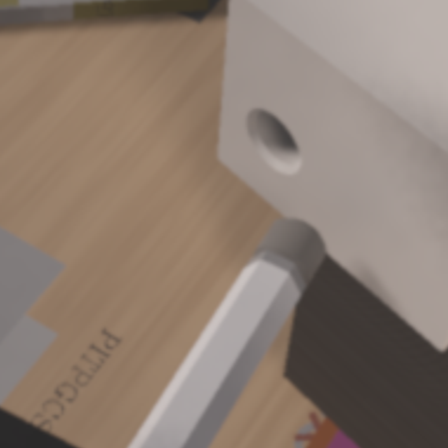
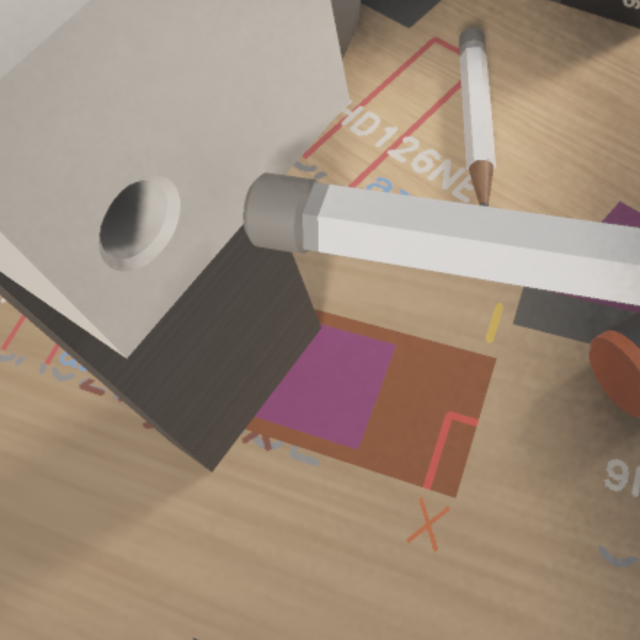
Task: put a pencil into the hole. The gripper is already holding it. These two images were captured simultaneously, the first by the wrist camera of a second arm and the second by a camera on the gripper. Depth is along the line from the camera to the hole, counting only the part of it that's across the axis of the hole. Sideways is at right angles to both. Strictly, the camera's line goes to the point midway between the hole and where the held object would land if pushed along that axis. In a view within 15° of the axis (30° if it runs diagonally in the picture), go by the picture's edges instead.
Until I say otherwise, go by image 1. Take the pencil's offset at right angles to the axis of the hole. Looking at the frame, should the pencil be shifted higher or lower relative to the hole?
Higher

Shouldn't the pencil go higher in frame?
Yes

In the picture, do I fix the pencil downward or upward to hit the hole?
Fix it upward in the picture.

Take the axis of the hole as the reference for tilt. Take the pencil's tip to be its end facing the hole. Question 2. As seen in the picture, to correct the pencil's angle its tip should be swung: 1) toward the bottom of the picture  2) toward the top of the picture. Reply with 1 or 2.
1

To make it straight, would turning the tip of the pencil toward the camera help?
Yes
